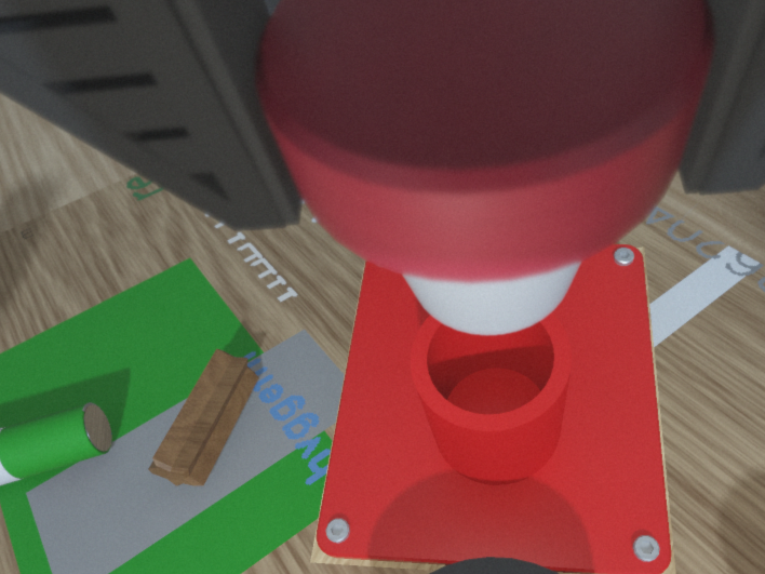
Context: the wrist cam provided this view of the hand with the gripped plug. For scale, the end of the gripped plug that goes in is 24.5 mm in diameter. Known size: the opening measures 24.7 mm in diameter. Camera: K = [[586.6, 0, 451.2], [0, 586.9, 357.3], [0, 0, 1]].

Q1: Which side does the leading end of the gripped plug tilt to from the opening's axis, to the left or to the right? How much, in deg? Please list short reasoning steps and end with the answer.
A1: Leading end at (490, 265)
30 mm back along its center line: (475, 15)
If it were straight, that would be at (472, 18)
The difference has a component of 3.9 px to the right
At about 13.55 px/mm, that's 3.9 / 13.55 = 0.3 mm
Its back end leans asin(0.3 / 30) = 1° that way, so its leading end points to the left
Final answer: left, 1 deg

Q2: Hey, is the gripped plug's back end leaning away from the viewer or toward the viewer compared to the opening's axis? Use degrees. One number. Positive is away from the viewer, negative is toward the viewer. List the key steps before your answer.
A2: If it were straight, the gripped plug would be seen about 37° from end-on
It's seen about 38° from end-on
Its back end leans 38 - 37 = 1° away from the viewer, so its leading end points toward the viewer
Final answer: 1

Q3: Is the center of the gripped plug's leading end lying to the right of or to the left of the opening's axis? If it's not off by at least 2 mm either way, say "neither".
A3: neither

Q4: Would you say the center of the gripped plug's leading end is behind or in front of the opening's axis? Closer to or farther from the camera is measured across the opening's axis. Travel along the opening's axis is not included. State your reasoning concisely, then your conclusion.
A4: Leading end at (490, 265), opening at (489, 355)
Gap along the axis ≈ 43.7 mm
Pushed straight in, it lands at (501, 411)
Its miss has a component of 56.3 px toward the viewer
Scale that way ≈ 4.77 px/mm
Offset = 56.3 / 4.77 = 11.8 mm
Final answer: in front

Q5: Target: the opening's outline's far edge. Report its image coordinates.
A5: (485, 302)

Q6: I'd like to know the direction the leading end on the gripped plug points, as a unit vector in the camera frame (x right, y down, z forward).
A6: [0.09, 0.48, 0.87]

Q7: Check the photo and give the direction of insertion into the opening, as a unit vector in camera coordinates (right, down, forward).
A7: [0.10, 0.47, 0.87]

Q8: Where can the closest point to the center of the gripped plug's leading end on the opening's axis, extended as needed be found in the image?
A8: (473, 193)
